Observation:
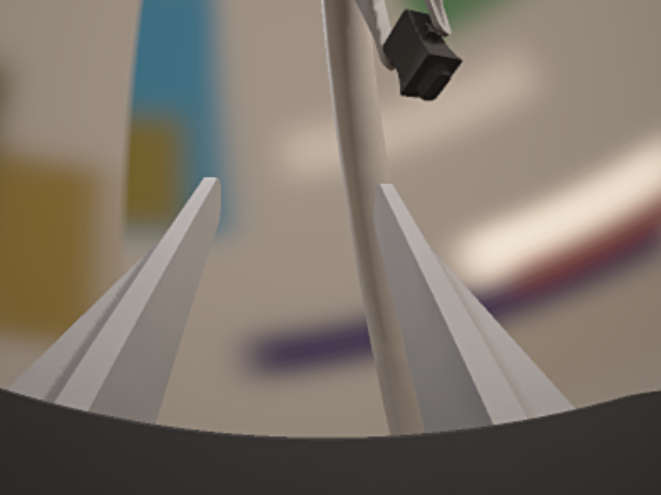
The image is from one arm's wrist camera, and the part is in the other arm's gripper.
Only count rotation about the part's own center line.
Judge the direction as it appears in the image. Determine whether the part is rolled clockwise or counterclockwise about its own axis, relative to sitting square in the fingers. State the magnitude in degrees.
counterclockwise, 21 degrees

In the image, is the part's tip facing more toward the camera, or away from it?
toward
